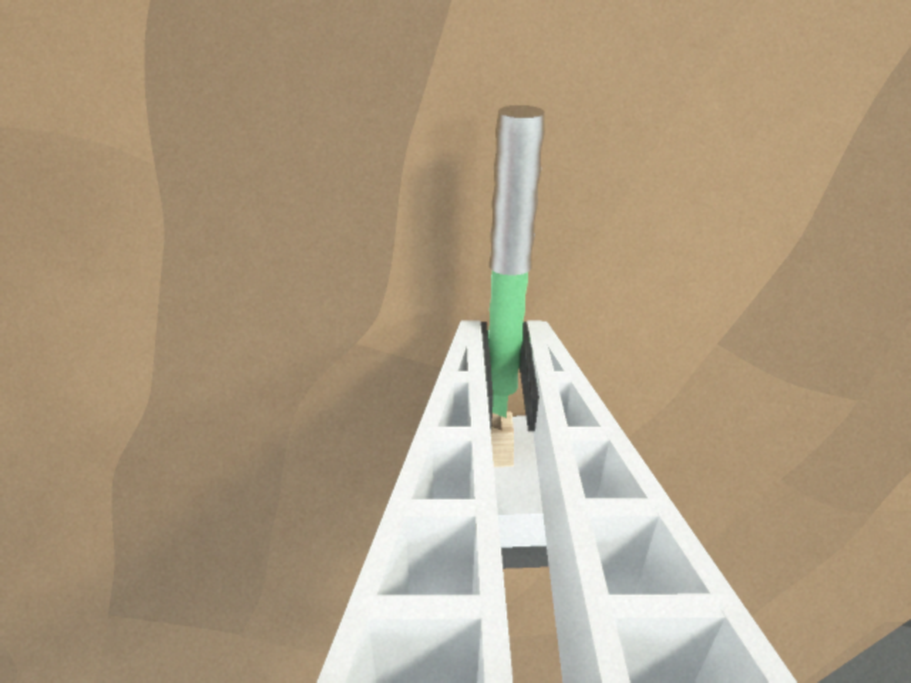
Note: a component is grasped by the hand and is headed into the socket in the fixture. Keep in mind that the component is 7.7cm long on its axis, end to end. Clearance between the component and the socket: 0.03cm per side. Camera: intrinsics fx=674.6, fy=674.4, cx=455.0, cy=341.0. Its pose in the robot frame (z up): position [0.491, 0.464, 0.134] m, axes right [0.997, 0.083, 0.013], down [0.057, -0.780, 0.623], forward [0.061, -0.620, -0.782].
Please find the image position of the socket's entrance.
[494, 422]
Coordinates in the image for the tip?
[499, 411]
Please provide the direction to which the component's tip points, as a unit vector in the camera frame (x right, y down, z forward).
[-0.01, 0.79, 0.61]
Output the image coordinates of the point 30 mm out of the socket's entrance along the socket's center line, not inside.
[492, 333]
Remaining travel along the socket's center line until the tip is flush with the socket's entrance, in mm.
7 mm
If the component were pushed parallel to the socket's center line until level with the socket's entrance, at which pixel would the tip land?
[500, 430]
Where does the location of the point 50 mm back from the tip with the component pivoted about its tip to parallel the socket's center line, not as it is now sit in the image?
[497, 239]
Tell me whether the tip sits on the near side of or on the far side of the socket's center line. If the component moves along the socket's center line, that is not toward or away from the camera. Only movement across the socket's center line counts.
near side
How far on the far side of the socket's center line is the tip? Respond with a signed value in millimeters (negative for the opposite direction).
-3
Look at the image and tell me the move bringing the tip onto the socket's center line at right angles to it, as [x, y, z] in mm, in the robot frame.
[-1.2, -0.2, -2.8]
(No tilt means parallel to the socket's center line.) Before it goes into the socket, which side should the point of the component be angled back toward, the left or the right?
It should be angled back toward the right.
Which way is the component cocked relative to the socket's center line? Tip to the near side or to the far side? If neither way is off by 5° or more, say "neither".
neither
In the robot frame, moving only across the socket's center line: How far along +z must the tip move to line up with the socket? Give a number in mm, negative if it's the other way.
-3
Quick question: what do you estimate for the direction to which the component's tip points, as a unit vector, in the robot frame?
[0.07, -1.00, 0.01]
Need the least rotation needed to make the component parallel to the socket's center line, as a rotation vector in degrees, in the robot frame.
[1, 0, 4]
